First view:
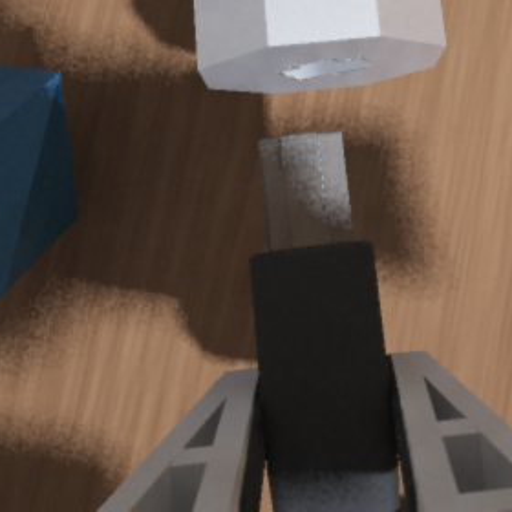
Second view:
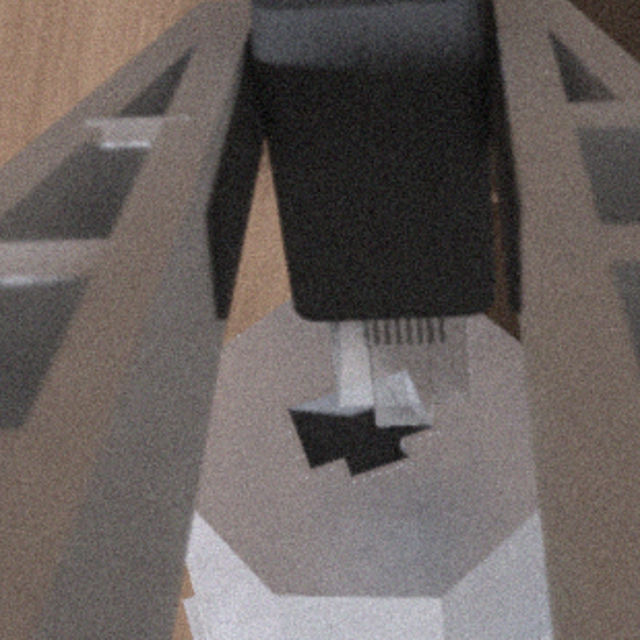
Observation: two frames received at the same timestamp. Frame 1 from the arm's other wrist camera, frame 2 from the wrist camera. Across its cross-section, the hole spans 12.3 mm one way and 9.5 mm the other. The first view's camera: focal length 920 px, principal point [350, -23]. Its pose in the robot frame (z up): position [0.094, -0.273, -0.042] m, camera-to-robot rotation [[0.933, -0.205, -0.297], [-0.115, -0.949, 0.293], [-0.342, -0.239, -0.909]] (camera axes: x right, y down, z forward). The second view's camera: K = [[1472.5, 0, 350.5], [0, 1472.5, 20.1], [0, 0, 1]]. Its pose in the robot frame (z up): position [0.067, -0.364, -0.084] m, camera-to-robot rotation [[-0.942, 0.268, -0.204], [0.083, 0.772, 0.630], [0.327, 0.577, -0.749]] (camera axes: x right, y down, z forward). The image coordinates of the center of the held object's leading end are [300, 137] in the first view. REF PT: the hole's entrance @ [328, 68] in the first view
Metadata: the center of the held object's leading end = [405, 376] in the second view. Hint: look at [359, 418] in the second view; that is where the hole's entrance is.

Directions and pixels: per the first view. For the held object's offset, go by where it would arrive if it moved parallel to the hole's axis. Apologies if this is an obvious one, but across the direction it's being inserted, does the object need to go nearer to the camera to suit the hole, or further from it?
further
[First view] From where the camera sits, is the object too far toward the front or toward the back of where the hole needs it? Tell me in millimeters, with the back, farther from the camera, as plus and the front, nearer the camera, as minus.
-3 mm
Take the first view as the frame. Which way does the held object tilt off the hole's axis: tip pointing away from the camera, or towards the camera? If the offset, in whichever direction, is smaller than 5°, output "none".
none
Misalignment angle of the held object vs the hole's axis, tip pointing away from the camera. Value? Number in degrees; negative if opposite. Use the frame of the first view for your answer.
-1
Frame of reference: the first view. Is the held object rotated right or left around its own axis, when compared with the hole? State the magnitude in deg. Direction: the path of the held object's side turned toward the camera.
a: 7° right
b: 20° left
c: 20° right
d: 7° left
c
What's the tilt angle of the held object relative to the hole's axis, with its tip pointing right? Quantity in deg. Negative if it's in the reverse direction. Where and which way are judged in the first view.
-1
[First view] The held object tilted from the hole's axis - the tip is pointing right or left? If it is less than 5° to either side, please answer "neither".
neither
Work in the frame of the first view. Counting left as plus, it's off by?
5 mm
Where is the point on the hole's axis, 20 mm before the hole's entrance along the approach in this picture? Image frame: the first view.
[342, 206]
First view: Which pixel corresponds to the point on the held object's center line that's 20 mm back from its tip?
[315, 284]
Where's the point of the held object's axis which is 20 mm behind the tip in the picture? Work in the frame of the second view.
[390, 220]
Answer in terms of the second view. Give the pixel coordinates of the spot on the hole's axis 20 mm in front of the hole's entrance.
[343, 280]
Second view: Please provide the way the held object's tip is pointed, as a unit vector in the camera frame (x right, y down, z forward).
[0.08, 0.79, 0.61]
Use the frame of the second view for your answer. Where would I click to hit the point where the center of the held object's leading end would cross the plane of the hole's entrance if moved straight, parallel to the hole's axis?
[410, 442]
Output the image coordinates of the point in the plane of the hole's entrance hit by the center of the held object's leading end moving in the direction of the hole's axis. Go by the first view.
[294, 68]
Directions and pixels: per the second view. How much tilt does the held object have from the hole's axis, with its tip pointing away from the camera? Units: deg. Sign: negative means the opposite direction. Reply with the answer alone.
-1
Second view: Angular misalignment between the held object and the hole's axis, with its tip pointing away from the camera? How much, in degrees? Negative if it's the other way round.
-1
